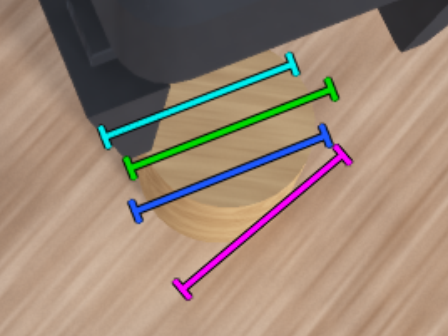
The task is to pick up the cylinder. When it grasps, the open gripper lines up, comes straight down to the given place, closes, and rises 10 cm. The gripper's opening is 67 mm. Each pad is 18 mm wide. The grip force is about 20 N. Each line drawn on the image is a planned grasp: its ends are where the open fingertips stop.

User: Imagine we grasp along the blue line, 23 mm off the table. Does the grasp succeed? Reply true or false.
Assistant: true
